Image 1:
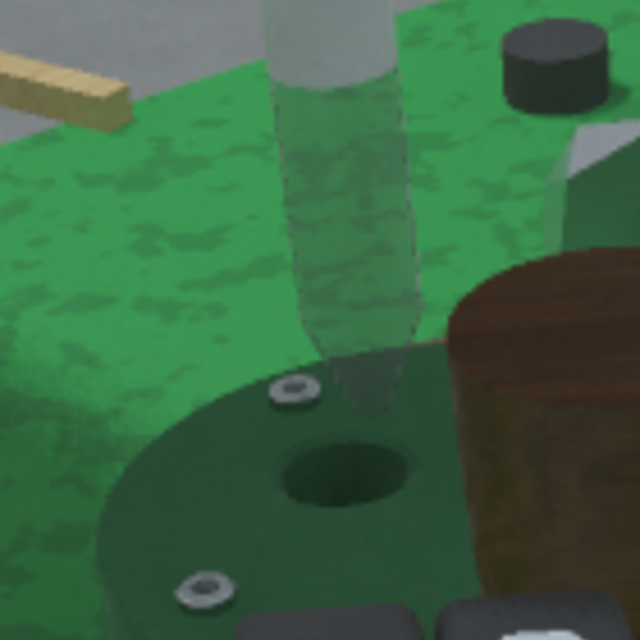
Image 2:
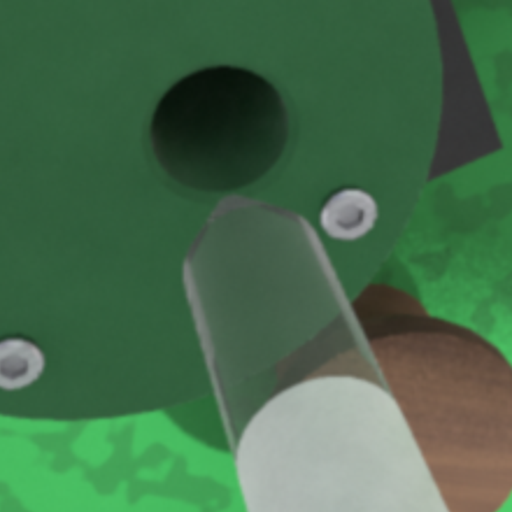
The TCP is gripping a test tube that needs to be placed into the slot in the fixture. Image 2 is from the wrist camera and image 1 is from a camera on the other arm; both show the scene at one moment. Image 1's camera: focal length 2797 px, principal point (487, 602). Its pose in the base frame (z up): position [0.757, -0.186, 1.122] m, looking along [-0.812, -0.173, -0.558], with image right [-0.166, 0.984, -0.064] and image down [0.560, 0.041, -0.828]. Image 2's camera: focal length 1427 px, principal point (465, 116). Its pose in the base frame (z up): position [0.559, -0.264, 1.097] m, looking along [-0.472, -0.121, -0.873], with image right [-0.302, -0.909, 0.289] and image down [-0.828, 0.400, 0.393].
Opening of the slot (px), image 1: (344, 467)
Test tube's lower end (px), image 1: (372, 410)
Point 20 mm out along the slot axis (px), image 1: (327, 311)
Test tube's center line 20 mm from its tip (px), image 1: (354, 252)
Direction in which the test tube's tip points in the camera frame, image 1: [0.08, 0.84, 0.54]
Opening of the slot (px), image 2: (221, 133)
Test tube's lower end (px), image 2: (232, 209)
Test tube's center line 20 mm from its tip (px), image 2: (269, 307)
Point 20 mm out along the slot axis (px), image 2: (251, 219)
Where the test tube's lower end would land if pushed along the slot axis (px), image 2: (227, 194)
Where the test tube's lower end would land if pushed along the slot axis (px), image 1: (375, 437)
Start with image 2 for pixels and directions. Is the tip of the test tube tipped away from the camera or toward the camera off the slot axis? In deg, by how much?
Toward, 1 degree
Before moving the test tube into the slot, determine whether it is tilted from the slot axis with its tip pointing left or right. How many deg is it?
Left, 1 degree
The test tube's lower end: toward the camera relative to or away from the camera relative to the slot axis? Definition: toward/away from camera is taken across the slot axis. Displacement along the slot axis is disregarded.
Away
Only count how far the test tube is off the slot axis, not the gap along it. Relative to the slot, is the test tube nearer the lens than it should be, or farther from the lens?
Farther
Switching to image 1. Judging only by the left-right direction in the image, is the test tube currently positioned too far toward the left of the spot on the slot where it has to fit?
No
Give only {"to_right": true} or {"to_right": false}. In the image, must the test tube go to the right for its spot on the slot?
{"to_right": false}
